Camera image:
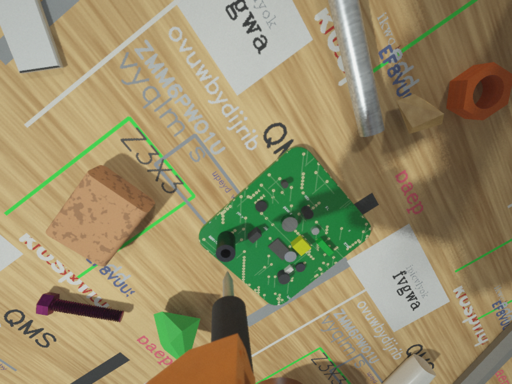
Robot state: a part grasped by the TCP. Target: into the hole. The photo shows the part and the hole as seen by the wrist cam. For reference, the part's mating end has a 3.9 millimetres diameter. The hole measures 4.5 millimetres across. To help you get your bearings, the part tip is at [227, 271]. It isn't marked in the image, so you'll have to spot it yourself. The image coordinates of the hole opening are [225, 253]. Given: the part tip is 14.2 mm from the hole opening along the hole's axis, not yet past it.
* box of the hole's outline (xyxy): [220, 249, 230, 258]
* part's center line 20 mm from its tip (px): [229, 309]
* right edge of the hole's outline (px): [230, 253]
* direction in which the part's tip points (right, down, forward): [-0.12, -0.37, 0.92]
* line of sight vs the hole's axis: 30.8°
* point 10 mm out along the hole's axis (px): [225, 266]
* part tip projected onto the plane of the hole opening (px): [228, 252]
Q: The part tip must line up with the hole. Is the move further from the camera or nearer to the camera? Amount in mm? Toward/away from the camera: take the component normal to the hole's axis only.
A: 0.4 mm further
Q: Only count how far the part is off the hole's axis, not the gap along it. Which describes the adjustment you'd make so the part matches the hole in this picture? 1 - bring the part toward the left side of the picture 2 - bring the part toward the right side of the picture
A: 1
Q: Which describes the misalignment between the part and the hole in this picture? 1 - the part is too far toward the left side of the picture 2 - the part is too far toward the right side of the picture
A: 2
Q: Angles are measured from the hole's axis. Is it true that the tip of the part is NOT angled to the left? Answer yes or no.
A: no
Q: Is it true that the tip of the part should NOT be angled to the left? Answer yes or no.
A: yes
